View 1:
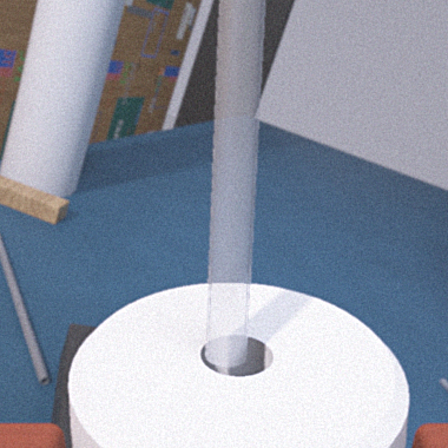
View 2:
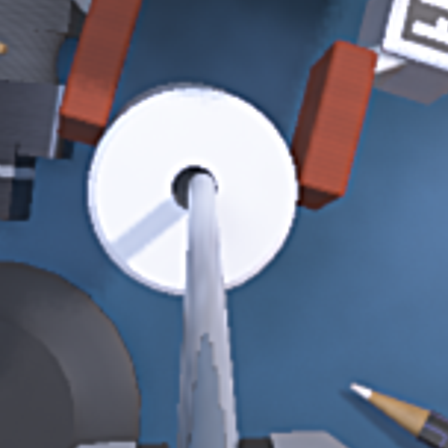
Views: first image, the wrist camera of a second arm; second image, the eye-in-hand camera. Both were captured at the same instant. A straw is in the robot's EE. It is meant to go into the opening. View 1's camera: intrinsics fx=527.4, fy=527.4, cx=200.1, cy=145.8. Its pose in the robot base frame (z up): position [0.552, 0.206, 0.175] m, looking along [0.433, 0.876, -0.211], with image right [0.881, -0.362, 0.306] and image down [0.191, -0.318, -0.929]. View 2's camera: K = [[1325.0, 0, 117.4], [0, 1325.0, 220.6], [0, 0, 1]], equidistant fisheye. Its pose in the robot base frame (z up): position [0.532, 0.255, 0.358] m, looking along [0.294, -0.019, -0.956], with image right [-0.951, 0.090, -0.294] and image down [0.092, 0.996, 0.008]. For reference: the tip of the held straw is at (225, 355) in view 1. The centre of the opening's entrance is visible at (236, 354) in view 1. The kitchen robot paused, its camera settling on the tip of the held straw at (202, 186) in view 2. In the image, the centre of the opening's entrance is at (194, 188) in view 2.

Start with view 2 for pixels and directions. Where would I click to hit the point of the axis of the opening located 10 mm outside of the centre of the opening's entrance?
(197, 195)

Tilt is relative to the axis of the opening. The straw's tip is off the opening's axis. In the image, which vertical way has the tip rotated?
Up

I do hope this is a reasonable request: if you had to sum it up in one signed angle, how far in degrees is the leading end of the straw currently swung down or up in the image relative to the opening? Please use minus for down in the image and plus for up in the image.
+1.9°

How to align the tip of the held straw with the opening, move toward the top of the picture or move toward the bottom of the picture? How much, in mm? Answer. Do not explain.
0.3 mm down

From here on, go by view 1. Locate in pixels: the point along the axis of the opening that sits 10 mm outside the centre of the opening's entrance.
(237, 265)

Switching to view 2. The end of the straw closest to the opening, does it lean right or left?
It leans right.

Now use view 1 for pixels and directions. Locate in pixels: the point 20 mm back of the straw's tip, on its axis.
(234, 167)

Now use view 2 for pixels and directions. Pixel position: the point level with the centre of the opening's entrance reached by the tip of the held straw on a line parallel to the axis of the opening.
(202, 186)

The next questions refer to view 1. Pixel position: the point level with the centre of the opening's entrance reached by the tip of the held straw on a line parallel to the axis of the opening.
(225, 358)

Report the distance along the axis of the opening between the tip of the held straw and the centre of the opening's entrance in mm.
0.3 mm

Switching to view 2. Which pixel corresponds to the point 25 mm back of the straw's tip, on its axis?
(202, 210)
